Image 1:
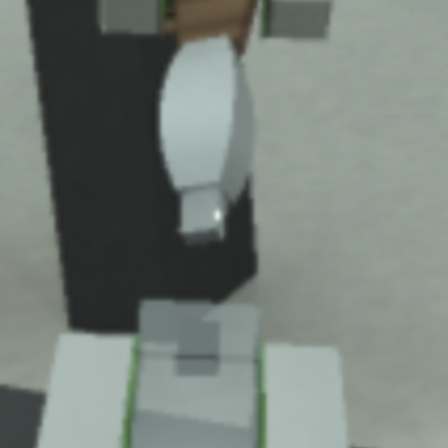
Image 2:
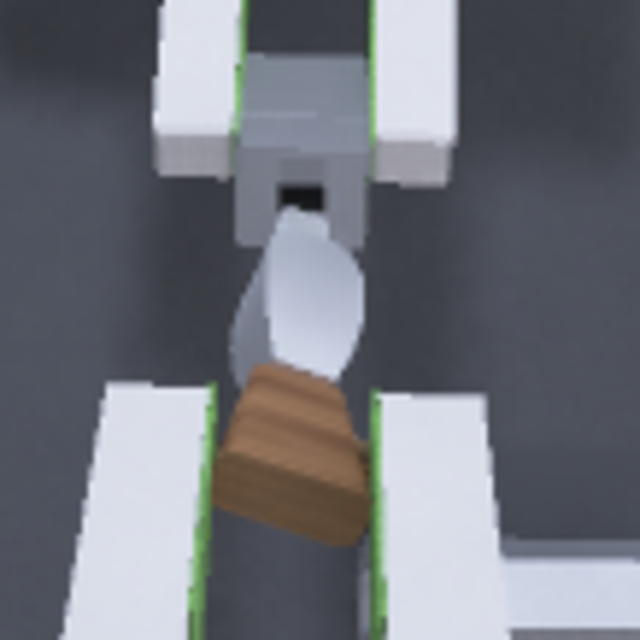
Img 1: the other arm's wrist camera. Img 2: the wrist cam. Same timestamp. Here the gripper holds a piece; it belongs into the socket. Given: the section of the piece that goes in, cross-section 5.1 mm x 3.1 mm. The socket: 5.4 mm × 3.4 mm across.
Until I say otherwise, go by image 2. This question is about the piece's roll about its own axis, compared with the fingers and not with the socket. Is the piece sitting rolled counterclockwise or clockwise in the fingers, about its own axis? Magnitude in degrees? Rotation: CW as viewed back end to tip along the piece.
Can't tell exactly from this view: somewhere between 41.0° clockwise and 6.0° clockwise. A closer look or another angle would help.
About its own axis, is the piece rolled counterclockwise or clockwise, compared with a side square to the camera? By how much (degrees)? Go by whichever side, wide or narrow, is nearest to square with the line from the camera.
Hard to tell from this view: somewhere between 31.0° clockwise and 4.0° counterclockwise. A closer look or another angle would help.
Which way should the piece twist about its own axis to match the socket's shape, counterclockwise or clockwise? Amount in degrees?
Unclear from this view: somewhere between 8.0° clockwise and 28.0° counterclockwise. A closer look or another angle would help.
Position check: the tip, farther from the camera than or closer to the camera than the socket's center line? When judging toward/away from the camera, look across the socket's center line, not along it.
closer
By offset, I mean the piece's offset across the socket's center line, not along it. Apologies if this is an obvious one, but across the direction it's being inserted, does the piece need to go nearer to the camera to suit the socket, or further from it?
further
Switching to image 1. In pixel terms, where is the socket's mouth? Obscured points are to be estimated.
(199, 326)
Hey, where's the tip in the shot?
(202, 236)
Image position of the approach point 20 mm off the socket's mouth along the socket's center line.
(206, 194)
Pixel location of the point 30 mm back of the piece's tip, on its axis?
(212, 54)
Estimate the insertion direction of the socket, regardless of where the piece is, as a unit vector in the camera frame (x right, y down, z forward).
[-0.06, 0.86, -0.50]
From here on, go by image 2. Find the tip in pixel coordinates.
(302, 224)
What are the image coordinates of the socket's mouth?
(301, 198)
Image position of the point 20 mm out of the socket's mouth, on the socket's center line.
(297, 295)
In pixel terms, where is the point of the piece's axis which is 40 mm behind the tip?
(290, 455)
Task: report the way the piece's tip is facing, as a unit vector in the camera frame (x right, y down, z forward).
[0.06, -0.54, 0.84]
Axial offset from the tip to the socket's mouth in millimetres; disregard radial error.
11.3 mm
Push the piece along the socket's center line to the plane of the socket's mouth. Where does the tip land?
(304, 171)
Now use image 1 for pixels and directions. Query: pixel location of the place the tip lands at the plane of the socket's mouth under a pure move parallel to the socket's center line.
(198, 313)
